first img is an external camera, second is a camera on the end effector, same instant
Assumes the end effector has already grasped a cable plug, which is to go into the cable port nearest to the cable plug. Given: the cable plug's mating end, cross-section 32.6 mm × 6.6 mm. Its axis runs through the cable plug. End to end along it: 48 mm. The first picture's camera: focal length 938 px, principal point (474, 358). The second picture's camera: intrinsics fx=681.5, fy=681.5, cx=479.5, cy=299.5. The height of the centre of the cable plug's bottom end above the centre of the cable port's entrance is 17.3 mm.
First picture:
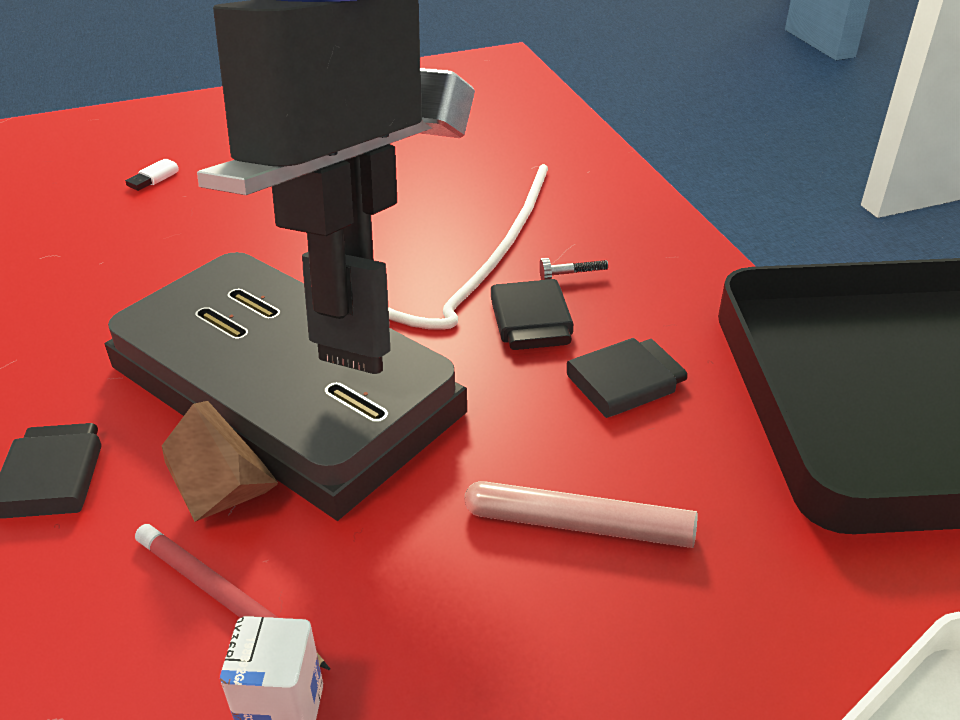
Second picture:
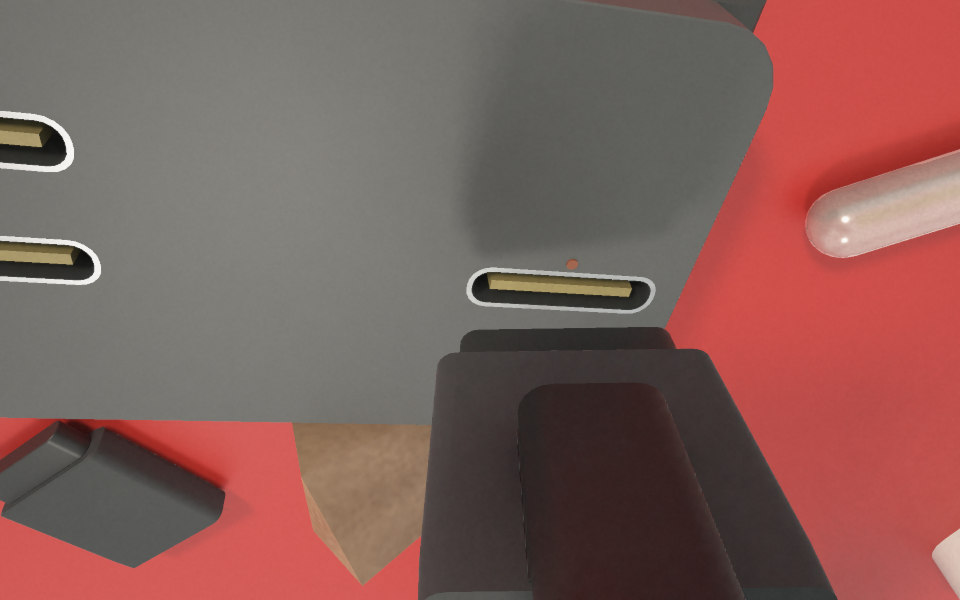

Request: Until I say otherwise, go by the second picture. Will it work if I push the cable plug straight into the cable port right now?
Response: Not yet. Tilt the cable plug's rear end 2° right and 14° away from the camera, pivoting on its leading end. Twist it 10° clockwise, as seen from its rear end. Shift the cable plug 2.2 mm right and 4.8 mm away from the camera. Then push it straight in.
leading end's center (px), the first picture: (350, 364)
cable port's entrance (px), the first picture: (355, 401)
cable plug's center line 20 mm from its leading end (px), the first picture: (347, 322)
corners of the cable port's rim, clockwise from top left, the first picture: (324, 390), (335, 382), (388, 412), (377, 421)
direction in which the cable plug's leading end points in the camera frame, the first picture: [0.00, 0.90, 0.43]
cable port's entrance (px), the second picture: (562, 291)
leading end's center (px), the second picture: (565, 345)
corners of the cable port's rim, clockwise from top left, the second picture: (476, 270), (654, 281), (642, 310), (469, 301)
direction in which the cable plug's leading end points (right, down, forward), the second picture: [0.00, -0.48, 0.88]
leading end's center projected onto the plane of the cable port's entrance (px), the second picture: (544, 275)
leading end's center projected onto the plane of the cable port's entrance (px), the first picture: (354, 393)
